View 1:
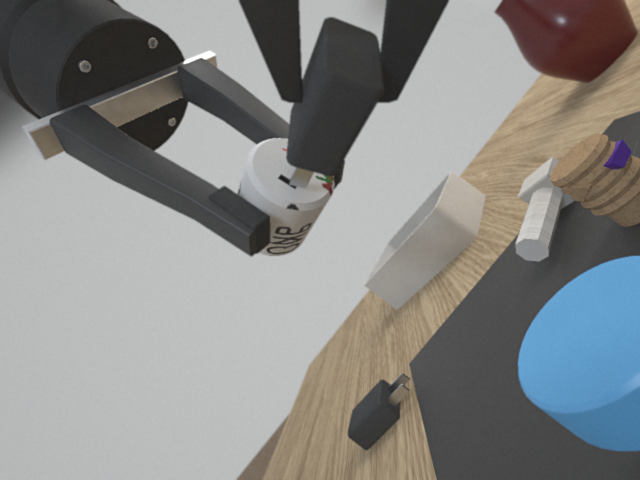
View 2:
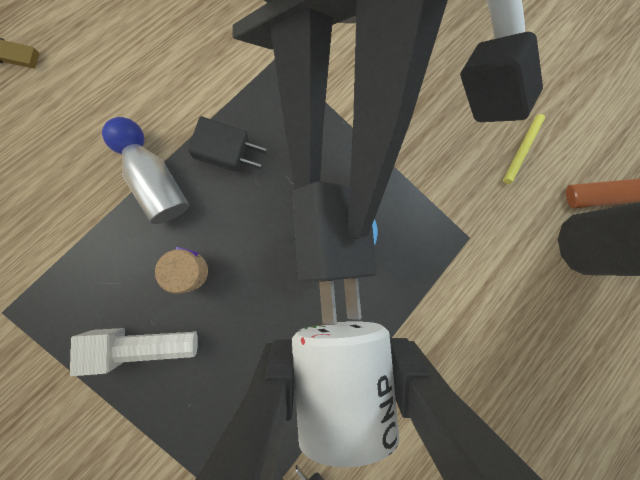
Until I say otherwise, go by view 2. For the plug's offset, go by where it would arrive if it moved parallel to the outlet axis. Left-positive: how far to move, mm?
1.2 mm

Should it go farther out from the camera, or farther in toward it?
Farther in toward the camera, 1.7 mm.

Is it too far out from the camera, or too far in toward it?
Too far out from the camera, 1.7 mm.
